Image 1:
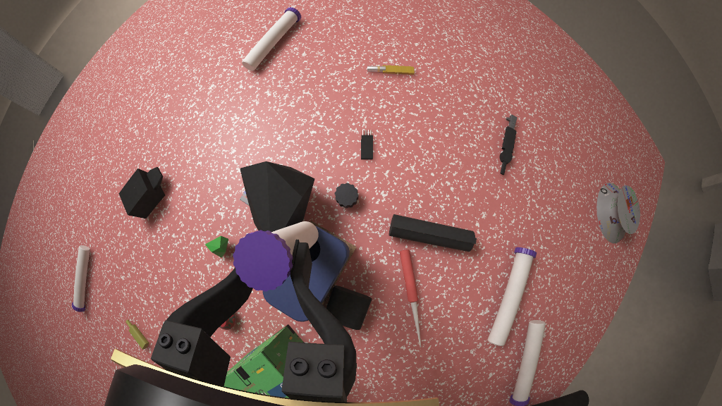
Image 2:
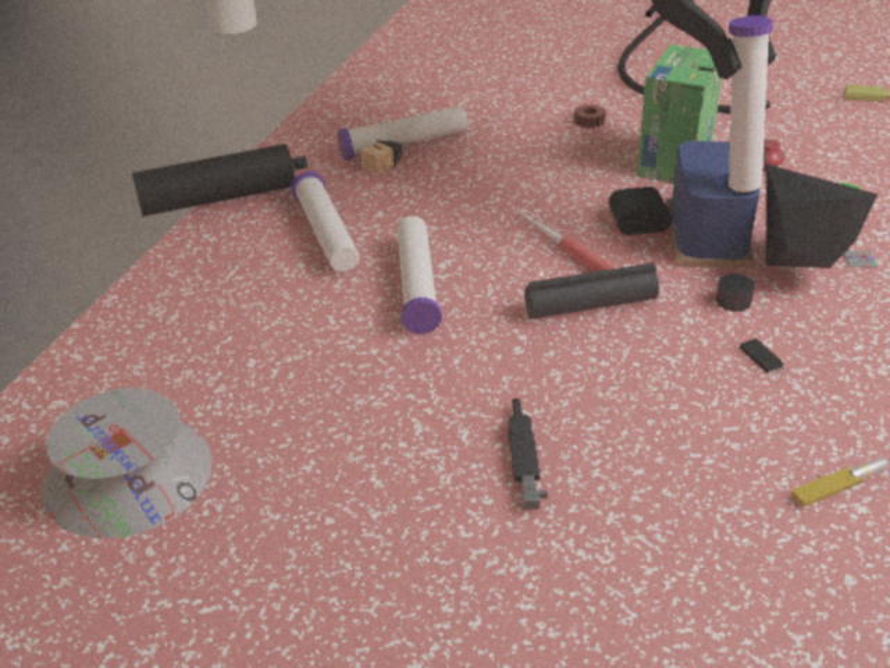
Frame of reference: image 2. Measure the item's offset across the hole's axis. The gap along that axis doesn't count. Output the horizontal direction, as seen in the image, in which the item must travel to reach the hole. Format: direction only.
left

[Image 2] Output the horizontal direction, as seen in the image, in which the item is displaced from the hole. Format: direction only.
right

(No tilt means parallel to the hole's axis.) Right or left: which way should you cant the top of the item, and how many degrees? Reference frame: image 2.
Right, 7 degrees

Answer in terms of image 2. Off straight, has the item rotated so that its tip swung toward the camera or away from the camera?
Toward the camera

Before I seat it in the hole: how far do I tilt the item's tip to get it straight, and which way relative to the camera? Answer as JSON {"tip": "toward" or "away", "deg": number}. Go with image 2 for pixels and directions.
{"tip": "away", "deg": 6}

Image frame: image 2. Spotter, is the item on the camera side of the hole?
Yes
